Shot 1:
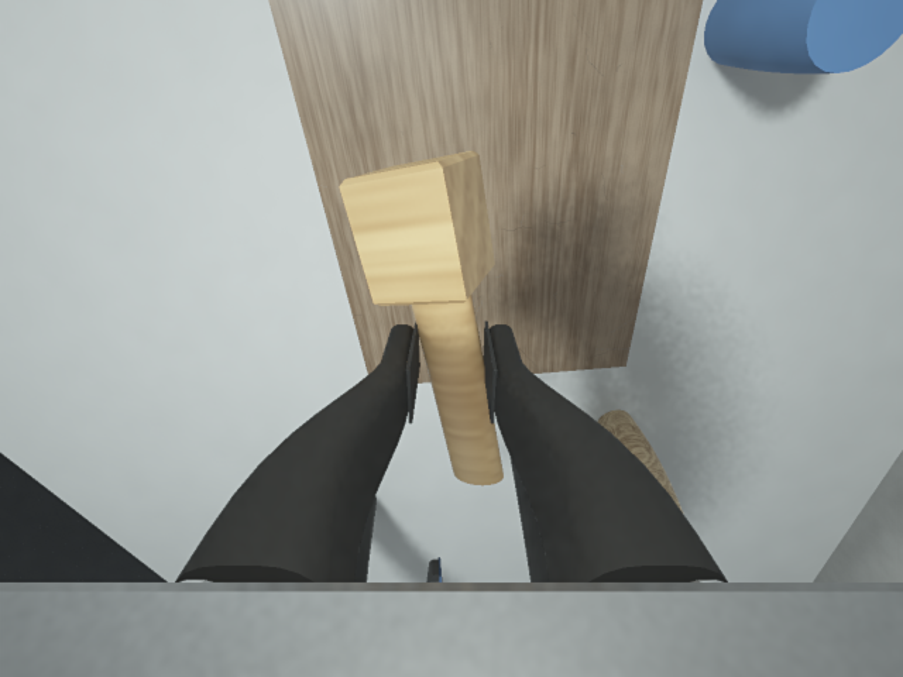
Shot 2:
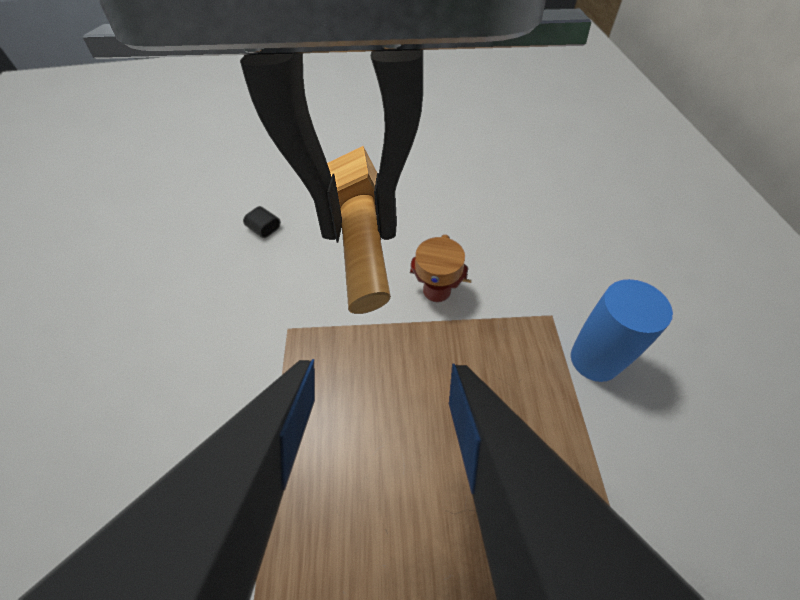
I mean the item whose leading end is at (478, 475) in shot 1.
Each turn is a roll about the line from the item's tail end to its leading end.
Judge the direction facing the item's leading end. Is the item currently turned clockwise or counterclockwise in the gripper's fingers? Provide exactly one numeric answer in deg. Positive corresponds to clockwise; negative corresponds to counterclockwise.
-21
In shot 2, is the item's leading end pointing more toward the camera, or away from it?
toward
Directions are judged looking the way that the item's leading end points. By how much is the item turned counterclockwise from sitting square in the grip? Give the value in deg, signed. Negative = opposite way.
-21
